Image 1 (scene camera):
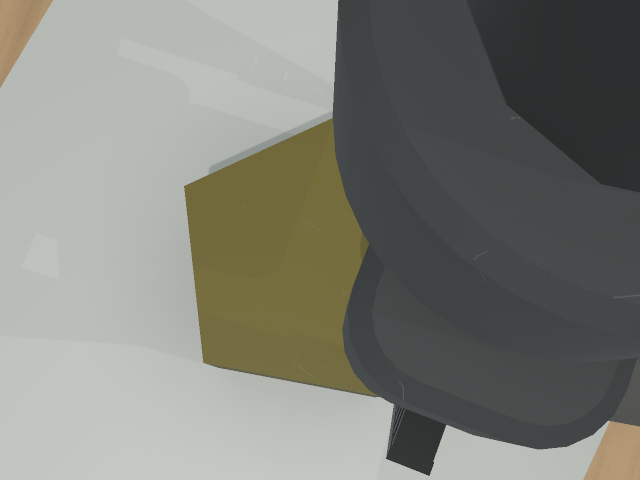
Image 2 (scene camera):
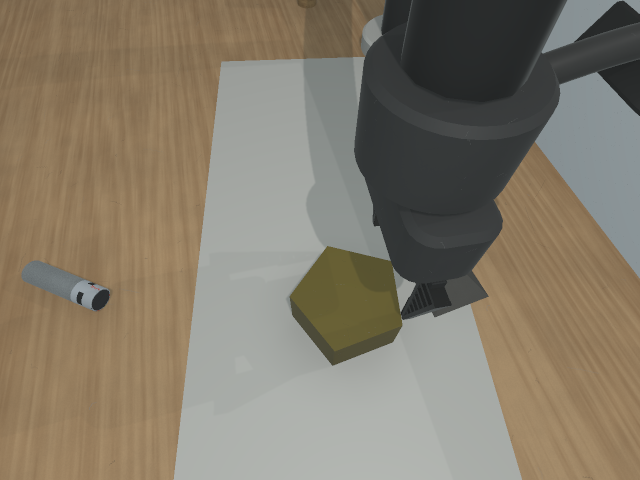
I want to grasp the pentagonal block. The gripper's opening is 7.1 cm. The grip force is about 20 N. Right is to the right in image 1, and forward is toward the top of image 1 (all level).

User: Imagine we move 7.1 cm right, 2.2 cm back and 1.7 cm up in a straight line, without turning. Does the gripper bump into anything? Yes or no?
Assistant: No
